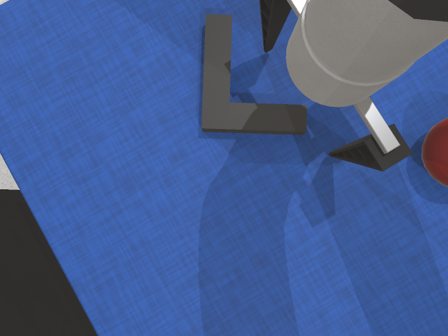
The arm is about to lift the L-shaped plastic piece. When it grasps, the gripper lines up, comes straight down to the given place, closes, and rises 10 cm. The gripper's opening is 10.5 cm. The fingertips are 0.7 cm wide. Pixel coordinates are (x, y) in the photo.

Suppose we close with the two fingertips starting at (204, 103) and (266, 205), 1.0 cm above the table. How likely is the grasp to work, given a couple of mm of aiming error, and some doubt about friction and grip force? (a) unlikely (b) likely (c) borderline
a
